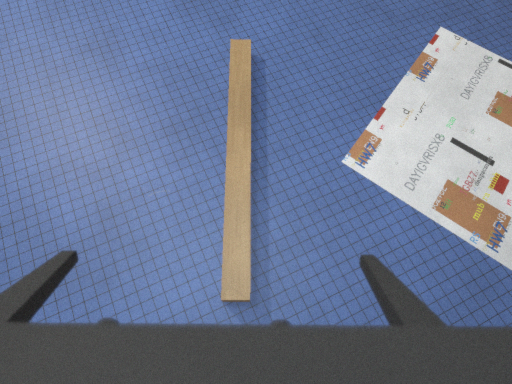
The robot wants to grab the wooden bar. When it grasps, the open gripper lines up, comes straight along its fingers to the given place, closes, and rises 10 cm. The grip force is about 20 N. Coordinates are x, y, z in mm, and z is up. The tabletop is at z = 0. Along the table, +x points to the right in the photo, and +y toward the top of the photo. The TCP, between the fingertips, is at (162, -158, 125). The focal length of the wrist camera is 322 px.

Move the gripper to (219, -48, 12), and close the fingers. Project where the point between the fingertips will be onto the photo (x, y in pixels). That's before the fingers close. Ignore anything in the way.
(303, 153)

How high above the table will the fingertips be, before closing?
12 mm

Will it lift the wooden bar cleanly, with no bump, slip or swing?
No
